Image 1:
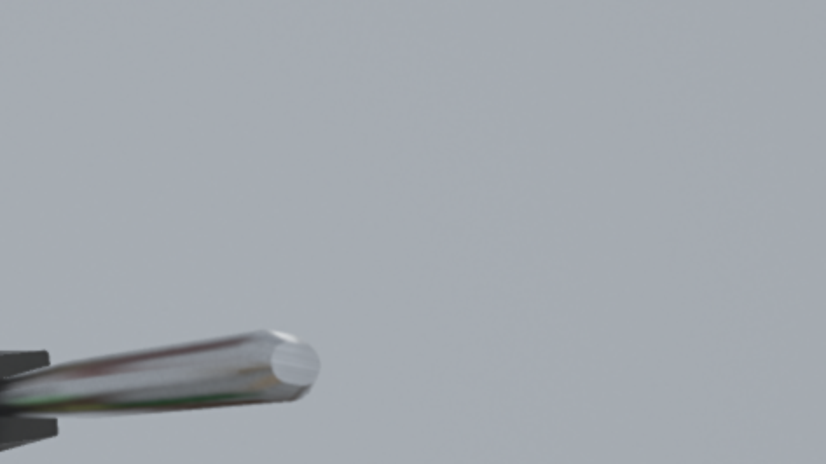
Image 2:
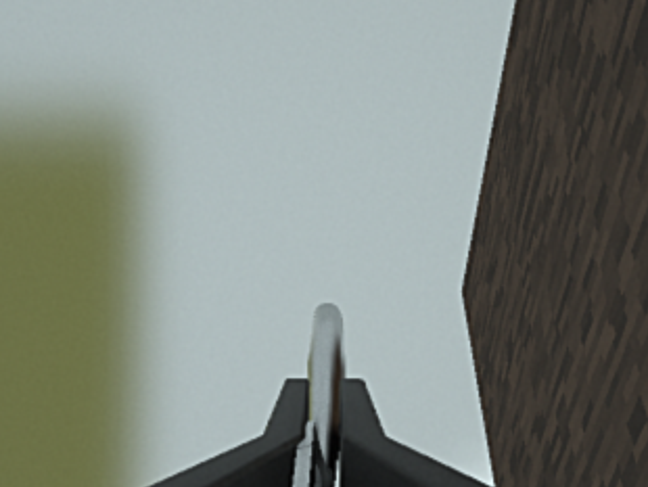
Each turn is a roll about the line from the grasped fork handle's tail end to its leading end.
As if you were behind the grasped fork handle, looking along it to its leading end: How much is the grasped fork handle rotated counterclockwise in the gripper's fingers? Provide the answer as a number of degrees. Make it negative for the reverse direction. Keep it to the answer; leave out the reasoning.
15
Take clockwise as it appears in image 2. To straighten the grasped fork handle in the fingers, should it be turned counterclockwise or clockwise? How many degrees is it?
Clockwise, 15°
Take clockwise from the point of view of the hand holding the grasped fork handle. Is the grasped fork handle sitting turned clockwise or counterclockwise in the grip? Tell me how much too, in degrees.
Counterclockwise, 15°
